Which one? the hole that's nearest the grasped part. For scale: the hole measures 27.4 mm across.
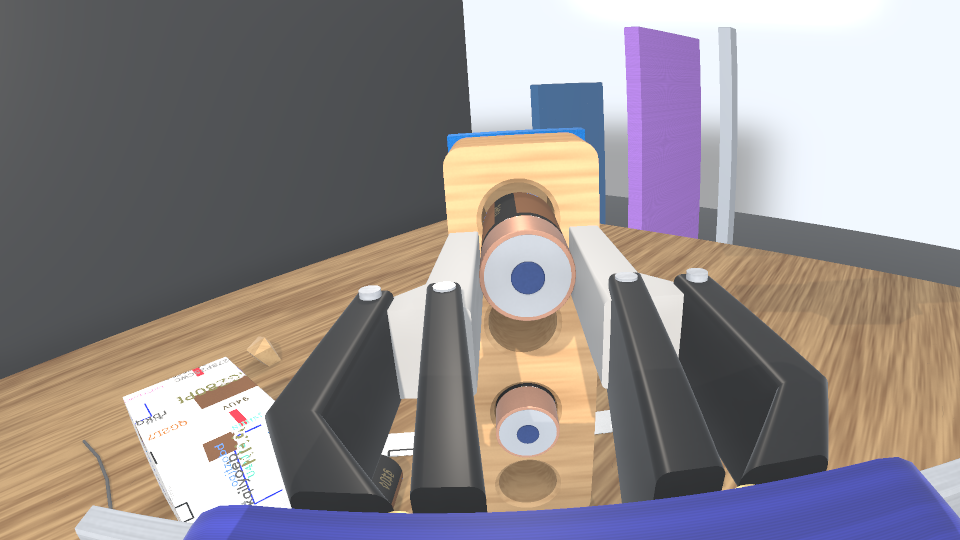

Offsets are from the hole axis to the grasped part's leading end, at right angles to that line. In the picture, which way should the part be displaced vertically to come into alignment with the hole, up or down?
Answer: Up
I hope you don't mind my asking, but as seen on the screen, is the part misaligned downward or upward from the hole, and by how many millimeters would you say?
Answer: Downward, 0.6 mm
